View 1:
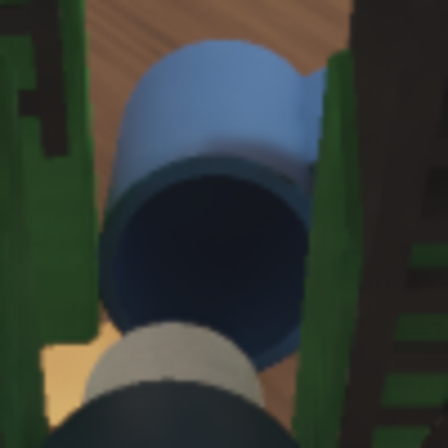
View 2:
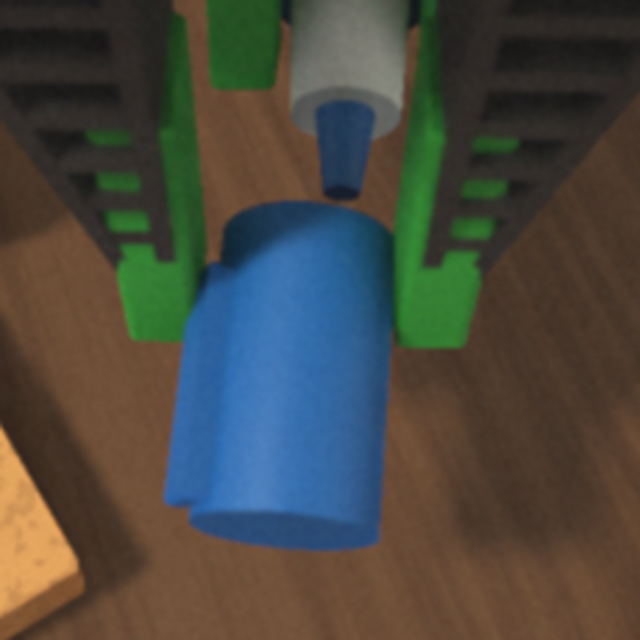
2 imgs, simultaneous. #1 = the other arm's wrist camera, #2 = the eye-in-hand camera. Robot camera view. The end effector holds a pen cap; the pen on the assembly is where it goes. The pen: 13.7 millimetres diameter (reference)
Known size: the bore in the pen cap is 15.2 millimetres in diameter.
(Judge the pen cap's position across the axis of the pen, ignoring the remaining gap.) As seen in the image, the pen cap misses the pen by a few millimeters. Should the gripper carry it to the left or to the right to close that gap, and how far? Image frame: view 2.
To the right, 3.1 mm

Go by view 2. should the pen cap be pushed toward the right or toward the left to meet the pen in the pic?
toward the right

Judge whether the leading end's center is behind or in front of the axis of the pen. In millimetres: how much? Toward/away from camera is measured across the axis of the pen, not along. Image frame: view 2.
in front, 3.0 mm

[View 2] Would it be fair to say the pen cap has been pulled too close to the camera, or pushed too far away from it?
pulled

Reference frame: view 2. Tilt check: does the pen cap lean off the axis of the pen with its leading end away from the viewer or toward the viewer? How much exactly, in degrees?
0°

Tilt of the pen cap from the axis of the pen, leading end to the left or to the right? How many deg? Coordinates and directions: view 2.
right, 2°

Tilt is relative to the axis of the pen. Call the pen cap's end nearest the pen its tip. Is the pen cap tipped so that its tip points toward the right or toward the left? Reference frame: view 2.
Its tip points toward the right.
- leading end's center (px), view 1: (215,271)
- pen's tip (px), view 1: (174,346)
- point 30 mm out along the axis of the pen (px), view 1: (177,201)
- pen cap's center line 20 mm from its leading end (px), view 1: (220,181)
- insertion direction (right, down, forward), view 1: [-0.01, 0.48, -0.88]
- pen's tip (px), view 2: (341,193)
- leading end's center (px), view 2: (309,237)
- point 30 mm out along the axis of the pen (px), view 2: (328,466)
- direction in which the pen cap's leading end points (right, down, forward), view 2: [0.09, -0.92, 0.39]
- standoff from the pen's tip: 6.7 mm
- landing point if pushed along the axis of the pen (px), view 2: (312,179)
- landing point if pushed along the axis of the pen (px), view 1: (216,307)
